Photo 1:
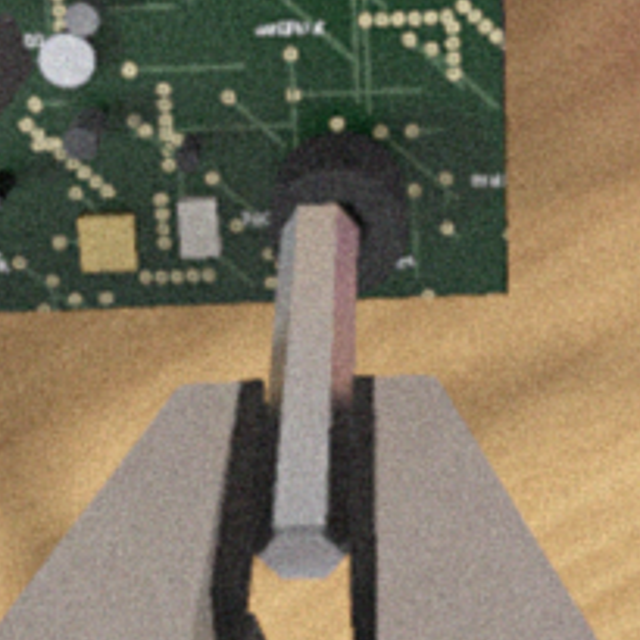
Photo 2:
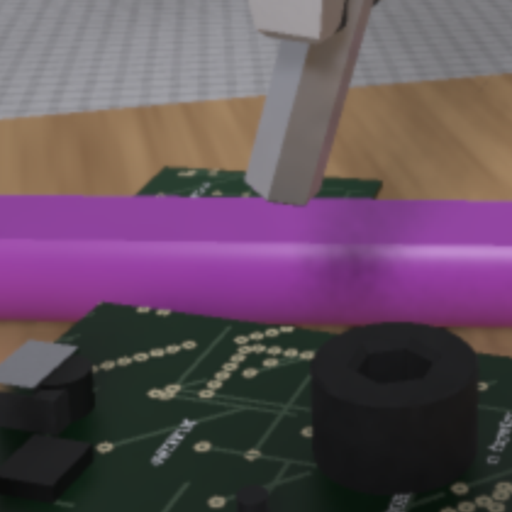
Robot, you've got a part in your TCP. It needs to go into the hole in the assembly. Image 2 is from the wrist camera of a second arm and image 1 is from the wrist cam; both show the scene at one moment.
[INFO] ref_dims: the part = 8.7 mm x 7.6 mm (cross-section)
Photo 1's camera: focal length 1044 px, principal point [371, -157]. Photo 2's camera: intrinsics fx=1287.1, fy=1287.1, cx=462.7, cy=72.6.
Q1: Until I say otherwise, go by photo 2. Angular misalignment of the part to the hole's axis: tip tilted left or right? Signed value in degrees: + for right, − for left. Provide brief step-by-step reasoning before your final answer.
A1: Tip at [281, 189]
10 mm back along its center line: [302, 112]
If it were straight, that would be at [278, 105]
The difference has a component of 24.3 px right
At about 9.07 px/mm, that's 24.3 / 9.07 = 2.7 mm
Its back end leans asin(2.7 / 10) = 16° that way, so its tip points left
So: -16
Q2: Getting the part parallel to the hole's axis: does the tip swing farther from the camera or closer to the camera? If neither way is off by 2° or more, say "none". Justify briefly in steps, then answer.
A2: If it were straight, the part would be seen about 68° from end-on
It's seen about 62° from end-on
Its back end leans 68 - 62 = 6° closer to the camera, so its tip points farther from the camera
So: closer
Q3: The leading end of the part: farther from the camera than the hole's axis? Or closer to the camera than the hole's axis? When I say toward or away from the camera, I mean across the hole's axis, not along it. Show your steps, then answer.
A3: Photo 2: tip at [281, 189], hole at [394, 359]
Photo 1: tip at [319, 225], hole at [337, 233]
Let g be the gap along the axis, d the offset away from photo 2's camera, and s the offset to the right in photo 2
s ≈ -12.5 mm
In photo 2 it looks 19.2 mm out along the axis: 0.87 g + 0.49 d + 0.02 s = 19.2
In photo 1 it looks -2.2 mm across the axis (right is positive): 0.9 d + 0.43 s = -2.2
Solving: g = 20.4 mm, d = 3.5 mm
So: farther
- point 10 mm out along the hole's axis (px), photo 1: [335, 275]
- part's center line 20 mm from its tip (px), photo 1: [311, 380]
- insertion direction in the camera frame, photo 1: [-0.01, -0.17, 0.99]
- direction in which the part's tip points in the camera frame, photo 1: [0.00, -0.45, 0.89]
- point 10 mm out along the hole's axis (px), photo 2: [394, 281]
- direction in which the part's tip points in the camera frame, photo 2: [-0.28, 0.89, 0.36]
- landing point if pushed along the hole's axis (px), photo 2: [287, 349]
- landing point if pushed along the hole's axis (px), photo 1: [326, 146]
